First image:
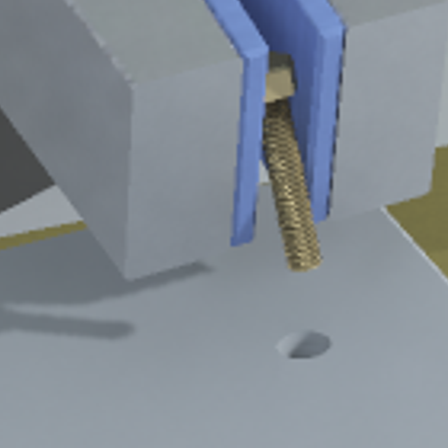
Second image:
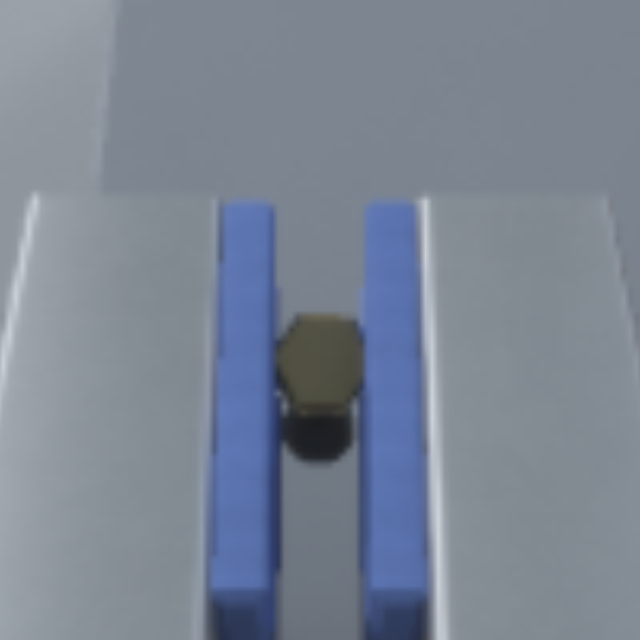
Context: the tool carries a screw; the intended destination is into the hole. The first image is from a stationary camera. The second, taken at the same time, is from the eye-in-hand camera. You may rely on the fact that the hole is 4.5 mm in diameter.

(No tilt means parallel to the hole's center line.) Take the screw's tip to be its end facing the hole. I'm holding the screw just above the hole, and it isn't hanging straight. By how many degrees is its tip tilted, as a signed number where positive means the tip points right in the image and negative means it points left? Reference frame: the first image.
5.3°
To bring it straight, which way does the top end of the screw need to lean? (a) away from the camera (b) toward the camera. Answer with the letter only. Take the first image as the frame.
b
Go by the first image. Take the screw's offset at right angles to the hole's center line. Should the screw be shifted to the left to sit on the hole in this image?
Yes
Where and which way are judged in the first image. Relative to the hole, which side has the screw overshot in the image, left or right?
Right
